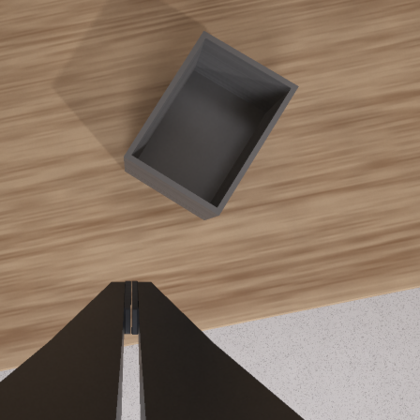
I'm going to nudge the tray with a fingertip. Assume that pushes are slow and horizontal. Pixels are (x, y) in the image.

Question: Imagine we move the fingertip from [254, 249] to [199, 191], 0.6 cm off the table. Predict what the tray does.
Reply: It slides, and turns clockwise by about 15° (seen from above).
